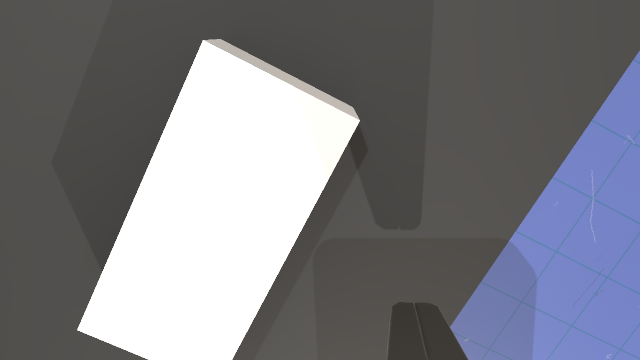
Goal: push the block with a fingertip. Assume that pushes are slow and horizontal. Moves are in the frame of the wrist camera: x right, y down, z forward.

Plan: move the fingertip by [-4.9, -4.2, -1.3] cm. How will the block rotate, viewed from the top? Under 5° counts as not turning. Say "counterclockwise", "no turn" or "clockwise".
counterclockwise

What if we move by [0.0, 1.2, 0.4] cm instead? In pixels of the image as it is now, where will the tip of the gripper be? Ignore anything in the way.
[410, 347]

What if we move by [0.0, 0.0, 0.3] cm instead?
[411, 306]
